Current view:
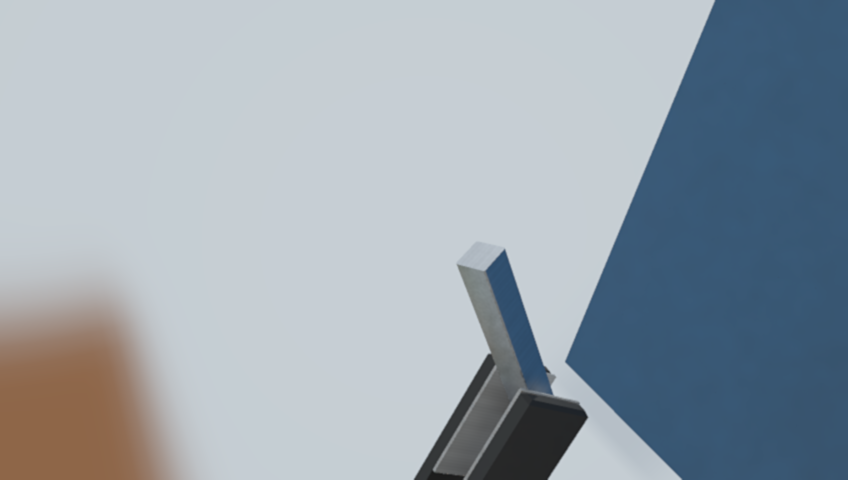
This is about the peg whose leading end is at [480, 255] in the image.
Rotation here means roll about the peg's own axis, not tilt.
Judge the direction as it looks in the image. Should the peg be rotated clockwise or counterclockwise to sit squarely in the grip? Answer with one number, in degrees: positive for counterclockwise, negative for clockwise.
-27
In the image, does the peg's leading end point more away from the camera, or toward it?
toward
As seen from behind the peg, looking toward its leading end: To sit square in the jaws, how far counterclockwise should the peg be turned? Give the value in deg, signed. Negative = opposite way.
27
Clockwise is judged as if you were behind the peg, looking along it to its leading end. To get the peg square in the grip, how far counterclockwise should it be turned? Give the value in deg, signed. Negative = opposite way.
27
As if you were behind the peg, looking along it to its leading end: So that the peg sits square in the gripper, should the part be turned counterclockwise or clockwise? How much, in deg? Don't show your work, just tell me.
27 degrees counterclockwise
